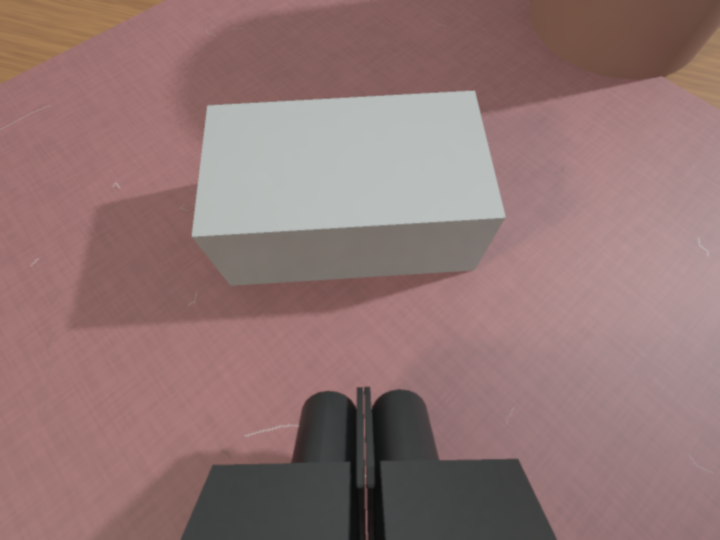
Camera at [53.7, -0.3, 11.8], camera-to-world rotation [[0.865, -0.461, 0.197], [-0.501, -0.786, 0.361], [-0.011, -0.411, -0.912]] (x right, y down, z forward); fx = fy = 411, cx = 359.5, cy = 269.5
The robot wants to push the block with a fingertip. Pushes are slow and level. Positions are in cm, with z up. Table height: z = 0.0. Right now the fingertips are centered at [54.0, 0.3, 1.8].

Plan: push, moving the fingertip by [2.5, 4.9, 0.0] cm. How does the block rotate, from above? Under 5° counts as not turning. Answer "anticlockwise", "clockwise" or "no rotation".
no rotation

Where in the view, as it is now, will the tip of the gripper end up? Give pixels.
[354, 218]

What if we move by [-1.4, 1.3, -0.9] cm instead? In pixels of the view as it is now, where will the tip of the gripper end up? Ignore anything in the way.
[292, 409]
